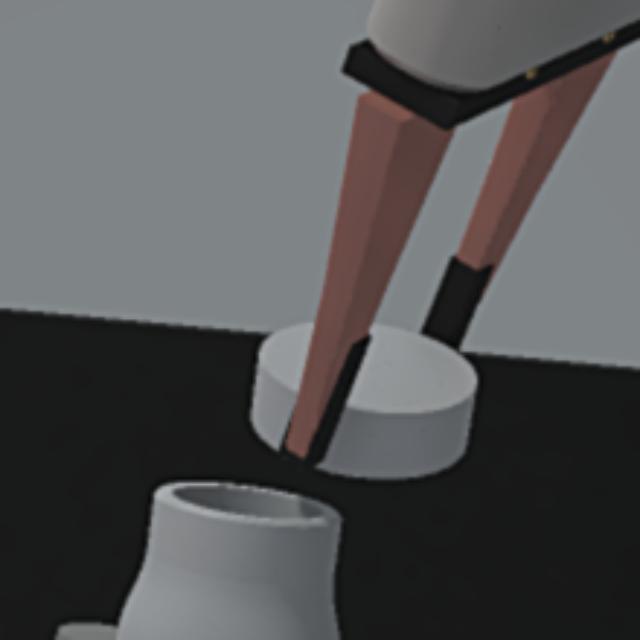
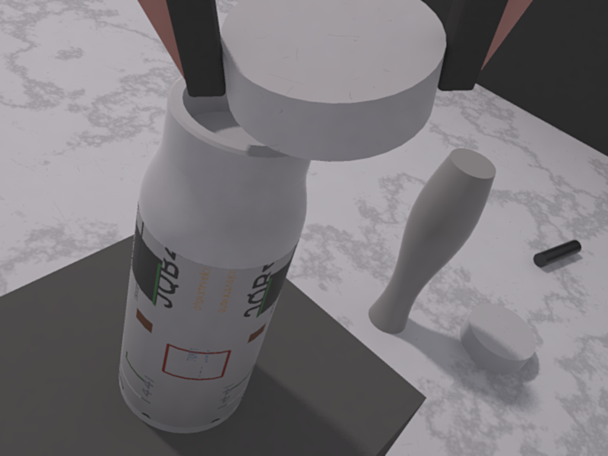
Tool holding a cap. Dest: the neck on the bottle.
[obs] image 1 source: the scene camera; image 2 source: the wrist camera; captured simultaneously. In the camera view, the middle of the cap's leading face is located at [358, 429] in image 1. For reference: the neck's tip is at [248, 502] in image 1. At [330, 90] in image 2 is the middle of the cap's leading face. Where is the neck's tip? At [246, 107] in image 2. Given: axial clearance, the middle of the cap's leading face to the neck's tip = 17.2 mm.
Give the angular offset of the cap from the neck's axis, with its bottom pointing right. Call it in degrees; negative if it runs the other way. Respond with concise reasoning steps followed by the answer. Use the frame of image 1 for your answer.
Bottom at [358, 429]
10 mm back along its center line: [365, 385]
If it were straight, that would be at [365, 382]
The difference has a component of 0.0 px right
At about 4.86 px/mm, that's 0.0 / 4.86 = 0.0 mm
Its back end leans asin(0.0 / 10) = 0° that way
Final answer: 0
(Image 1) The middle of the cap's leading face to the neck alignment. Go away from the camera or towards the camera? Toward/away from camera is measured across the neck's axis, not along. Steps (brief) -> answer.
Image 1: bottom at [358, 429], neck at [248, 502]
Image 2: bottom at [330, 90], neck at [246, 107]
Let g be the gap along the axis, d the offset away from image 1's camera, and s the offset to the right in image 1
s ≈ 20.4 mm
In image 1 it looks 18.0 mm out along the axis: 0.98 g + 0.17 d = 18.0
In image 2 it looks 16.7 mm across the axis (right is positive): 0.83 d + 0.55 s = 16.7
Solving: g = 17.2 mm, d = 6.6 mm
Final answer: towards
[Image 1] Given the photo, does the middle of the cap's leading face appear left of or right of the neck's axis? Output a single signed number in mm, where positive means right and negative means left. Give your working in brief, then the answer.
Bottom at [358, 429], neck at [248, 502]
Gap along the axis ≈ 17.2 mm
Pushed straight on, it lands at [346, 510]
Its miss has a component of 98.4 px right
Scale that way ≈ 4.83 px/mm
Offset = 98.4 / 4.83 = 20.4 mm
Final answer: +20.4
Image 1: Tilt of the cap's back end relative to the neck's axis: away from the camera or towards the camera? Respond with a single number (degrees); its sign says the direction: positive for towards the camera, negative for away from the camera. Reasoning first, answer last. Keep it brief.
If it were straight, the cap would be seen about 82° from end-on
It's seen about 65° from end-on
Its back end leans 82 - 65 = 17° towards the camera, so its bottom points away from the camera
Final answer: +17
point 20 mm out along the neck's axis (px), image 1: [261, 406]
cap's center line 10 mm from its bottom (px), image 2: [332, 51]
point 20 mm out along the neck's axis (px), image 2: [264, 32]
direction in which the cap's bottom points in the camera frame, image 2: [-0.01, 0.64, 0.77]
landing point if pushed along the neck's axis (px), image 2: [309, 153]
